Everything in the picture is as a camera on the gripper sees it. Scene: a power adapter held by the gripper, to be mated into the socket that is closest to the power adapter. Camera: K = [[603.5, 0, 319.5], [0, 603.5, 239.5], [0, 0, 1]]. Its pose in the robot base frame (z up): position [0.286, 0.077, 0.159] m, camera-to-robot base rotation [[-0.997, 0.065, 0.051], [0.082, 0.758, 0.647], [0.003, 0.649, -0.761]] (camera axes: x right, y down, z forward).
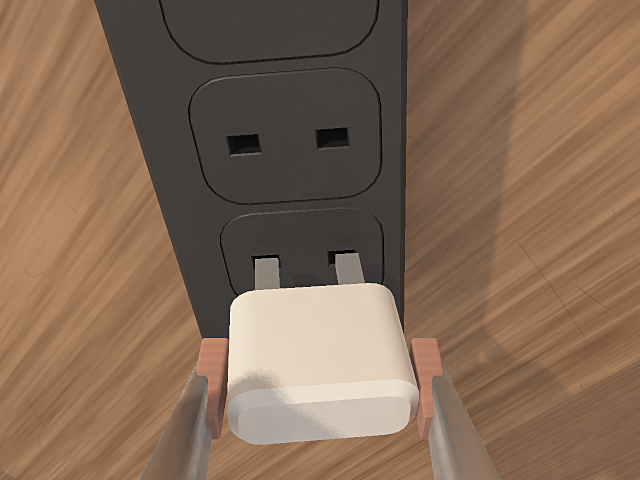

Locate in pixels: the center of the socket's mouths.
(304, 260)
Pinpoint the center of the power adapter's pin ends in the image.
(306, 260)
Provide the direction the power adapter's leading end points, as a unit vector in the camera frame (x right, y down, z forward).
[-0.09, -0.62, 0.78]
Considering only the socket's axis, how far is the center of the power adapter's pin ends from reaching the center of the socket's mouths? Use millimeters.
6.1 mm
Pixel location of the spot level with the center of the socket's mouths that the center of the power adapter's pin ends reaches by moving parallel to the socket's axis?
(307, 245)
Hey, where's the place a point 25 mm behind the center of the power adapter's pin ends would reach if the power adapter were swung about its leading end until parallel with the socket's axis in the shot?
(305, 329)
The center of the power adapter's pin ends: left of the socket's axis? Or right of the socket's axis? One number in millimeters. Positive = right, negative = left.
0.8
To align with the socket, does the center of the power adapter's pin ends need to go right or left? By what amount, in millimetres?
0.8 mm left
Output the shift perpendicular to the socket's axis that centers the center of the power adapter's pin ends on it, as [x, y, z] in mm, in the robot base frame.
[1.4, 5.5, 0.0]
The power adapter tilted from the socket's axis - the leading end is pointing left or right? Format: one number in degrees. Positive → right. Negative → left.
-5
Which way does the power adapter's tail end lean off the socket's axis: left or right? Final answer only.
Right
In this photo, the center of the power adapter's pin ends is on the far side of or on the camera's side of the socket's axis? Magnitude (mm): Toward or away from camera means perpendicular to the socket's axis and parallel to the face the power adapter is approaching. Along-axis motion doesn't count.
5.6 mm to the camera's side
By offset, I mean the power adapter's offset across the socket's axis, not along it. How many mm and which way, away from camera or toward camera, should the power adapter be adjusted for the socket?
5.6 mm away from the camera.
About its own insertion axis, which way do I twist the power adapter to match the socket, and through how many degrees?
Counterclockwise, through 5 degrees.
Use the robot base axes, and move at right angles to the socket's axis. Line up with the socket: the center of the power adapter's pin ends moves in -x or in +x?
+x
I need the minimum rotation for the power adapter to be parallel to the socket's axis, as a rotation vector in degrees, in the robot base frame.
[-2, 5, 0]
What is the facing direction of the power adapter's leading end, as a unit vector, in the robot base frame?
[0.09, 0.03, -1.00]
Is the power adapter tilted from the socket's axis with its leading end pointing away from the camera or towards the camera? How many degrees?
2° away
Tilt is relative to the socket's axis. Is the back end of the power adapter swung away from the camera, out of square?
No
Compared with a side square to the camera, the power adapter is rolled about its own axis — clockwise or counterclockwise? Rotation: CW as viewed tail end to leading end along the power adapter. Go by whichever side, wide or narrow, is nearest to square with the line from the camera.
Clockwise
